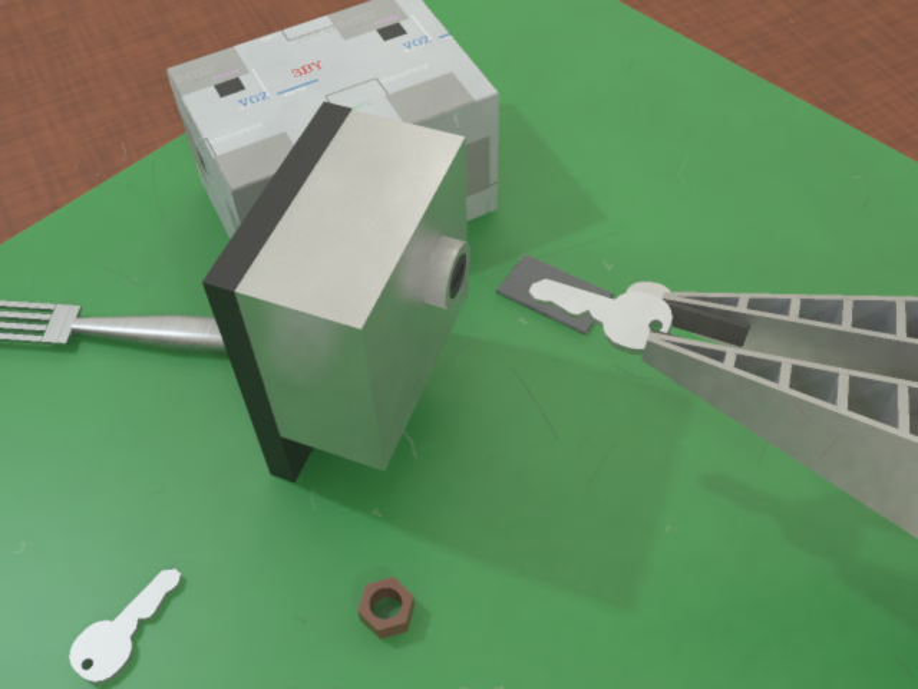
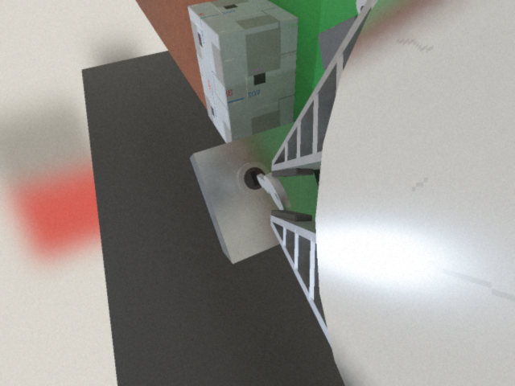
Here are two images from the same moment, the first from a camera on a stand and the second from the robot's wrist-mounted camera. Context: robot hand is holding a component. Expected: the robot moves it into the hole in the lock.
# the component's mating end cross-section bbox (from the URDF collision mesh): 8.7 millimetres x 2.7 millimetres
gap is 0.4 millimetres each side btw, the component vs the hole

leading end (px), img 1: (531, 289)
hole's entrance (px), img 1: (458, 276)
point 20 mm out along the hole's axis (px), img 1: (519, 293)
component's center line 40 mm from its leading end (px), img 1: (657, 329)
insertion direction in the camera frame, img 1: [-0.93, -0.28, 0.25]
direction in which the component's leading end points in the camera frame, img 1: [-0.86, -0.31, 0.41]
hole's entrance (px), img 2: (254, 178)
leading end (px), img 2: (260, 180)
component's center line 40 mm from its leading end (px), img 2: (280, 195)
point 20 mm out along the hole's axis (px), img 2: (264, 178)
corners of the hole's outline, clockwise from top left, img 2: (250, 172), (255, 170), (259, 184), (254, 186)
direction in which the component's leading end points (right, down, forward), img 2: [-0.21, -0.20, 0.96]
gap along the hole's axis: 23.9 mm
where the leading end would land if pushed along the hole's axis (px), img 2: (250, 180)
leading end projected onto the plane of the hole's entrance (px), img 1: (457, 269)

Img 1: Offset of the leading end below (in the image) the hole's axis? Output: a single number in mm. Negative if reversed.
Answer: -1.9

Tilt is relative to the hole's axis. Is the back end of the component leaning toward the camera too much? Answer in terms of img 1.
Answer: Yes

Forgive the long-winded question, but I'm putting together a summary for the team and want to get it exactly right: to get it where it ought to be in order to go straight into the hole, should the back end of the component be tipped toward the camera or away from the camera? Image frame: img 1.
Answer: Away

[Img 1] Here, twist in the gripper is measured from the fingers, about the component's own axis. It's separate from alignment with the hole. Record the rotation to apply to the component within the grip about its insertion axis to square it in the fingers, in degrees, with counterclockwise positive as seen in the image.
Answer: -28.6°

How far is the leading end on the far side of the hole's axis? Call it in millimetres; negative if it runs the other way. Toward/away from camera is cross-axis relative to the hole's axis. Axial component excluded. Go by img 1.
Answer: -2.9

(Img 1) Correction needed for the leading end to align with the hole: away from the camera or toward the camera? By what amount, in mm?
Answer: away, 2.9 mm

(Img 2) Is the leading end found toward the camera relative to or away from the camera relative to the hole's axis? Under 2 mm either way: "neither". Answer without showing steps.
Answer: toward

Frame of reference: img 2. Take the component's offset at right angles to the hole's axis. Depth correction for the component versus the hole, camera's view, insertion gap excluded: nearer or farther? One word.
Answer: farther
